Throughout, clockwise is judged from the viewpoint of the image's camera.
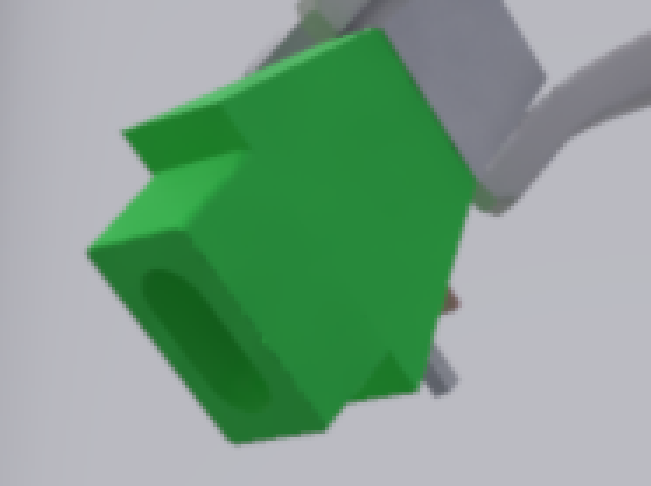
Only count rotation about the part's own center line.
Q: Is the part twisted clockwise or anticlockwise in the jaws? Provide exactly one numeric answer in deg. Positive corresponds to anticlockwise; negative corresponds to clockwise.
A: -18.4
